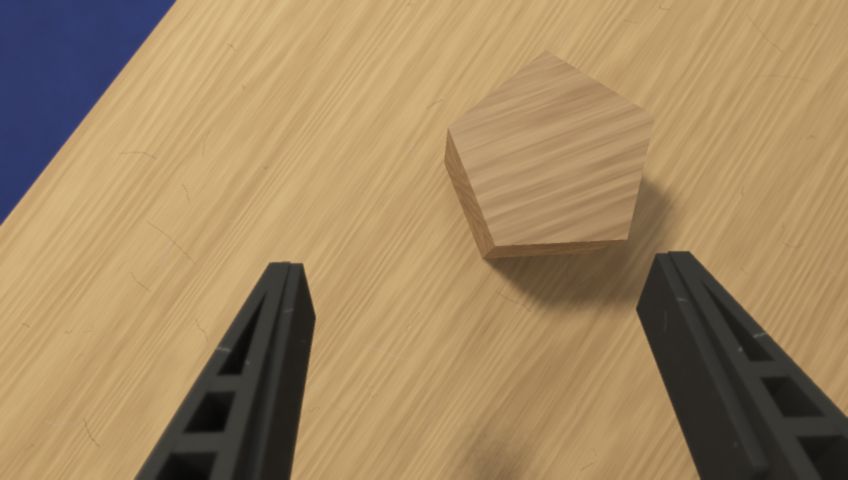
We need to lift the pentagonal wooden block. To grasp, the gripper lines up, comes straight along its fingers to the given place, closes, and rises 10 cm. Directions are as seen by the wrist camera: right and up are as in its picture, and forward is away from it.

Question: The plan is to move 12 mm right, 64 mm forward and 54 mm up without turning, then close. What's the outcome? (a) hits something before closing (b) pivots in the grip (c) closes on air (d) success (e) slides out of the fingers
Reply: a
